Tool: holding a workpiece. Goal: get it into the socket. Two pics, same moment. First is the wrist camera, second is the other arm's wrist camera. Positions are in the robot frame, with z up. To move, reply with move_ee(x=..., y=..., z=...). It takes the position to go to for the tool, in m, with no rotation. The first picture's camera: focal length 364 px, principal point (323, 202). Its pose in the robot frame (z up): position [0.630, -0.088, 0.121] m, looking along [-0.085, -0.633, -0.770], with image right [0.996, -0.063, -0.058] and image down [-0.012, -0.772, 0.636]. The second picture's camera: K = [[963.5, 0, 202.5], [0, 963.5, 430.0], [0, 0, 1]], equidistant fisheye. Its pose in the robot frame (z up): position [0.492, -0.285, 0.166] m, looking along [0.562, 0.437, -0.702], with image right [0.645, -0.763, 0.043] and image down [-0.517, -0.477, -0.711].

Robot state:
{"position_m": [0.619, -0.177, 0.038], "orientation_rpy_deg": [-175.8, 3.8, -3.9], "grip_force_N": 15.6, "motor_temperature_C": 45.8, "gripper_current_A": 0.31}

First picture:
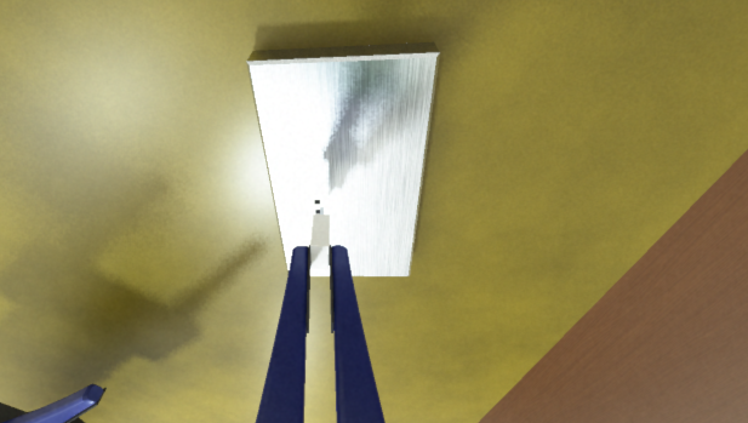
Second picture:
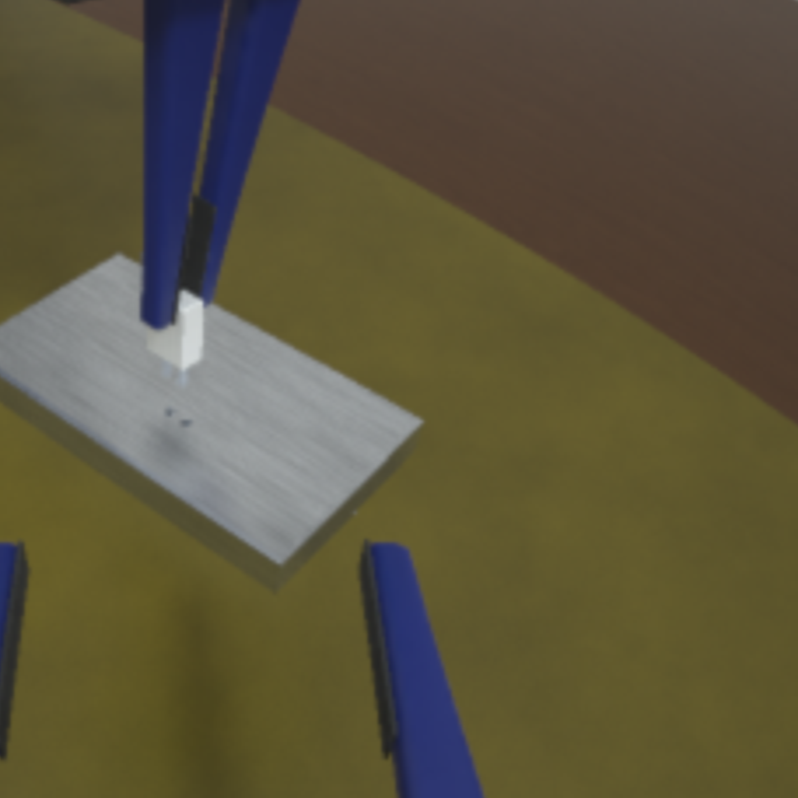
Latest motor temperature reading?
45.8 C
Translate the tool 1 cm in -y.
move_ee(x=0.619, y=-0.187, z=0.038)
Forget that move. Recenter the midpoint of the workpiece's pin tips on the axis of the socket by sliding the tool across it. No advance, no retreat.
move_ee(x=0.616, y=-0.180, z=0.038)
